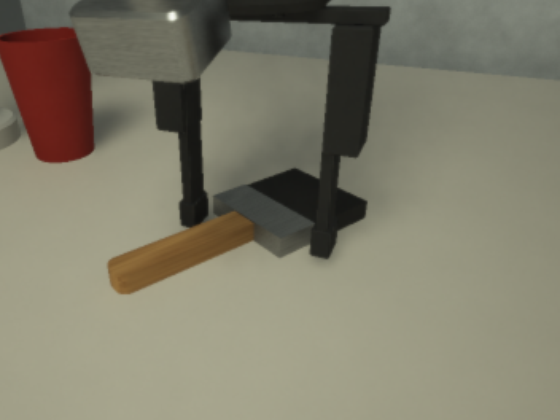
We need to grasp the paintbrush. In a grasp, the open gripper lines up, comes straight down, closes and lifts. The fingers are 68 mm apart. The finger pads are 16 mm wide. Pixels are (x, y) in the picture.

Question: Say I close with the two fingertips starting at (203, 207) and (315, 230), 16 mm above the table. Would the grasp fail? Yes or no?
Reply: Yes
